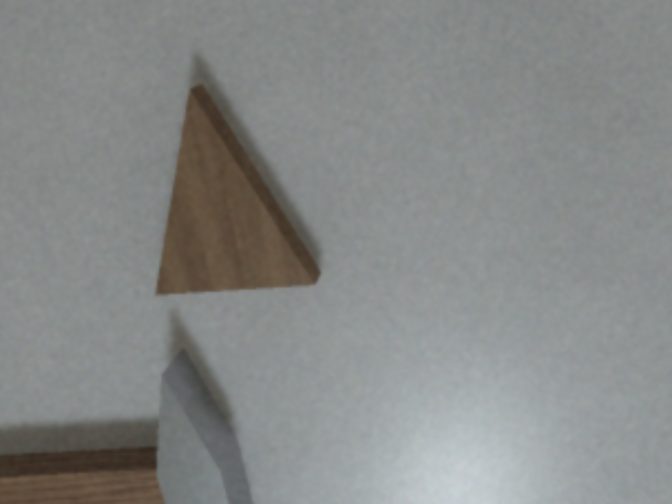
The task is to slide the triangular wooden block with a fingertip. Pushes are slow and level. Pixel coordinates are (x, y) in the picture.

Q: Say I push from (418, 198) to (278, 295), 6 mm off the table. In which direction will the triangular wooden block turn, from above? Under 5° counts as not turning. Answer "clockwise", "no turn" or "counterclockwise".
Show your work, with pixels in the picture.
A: In the picture, it goes mostly left.
The center of mass is at (226, 222).
The push's line passes below the center of mass.
Pushing left, below the center of mass, turns it clockwise.
Answer: clockwise
